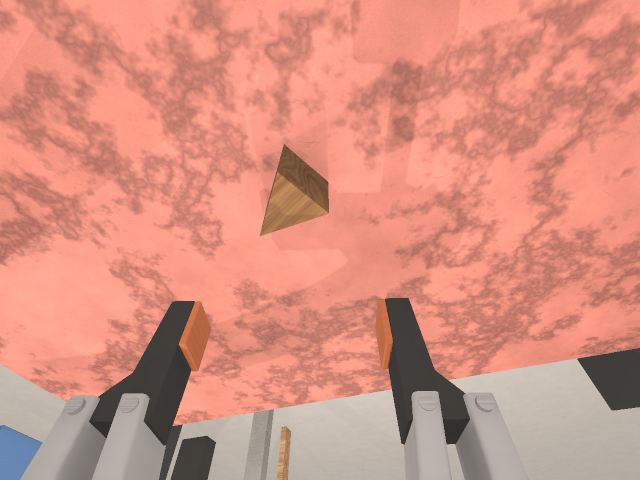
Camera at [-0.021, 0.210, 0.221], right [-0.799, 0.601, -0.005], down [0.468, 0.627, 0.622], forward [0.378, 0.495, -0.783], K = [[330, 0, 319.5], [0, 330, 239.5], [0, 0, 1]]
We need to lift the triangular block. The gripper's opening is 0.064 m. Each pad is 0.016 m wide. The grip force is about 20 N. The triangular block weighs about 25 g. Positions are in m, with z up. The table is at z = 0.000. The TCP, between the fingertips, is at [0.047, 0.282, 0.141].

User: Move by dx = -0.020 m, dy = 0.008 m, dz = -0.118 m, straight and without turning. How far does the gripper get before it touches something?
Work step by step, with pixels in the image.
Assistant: Path of the gripper's tip: [291, 314] to [336, 162]
Height above the table: 0.141 m to 0.023 m
After 0.100 m, a finger hits the triangular block at [276, 190].
Answer: About 0.100 m
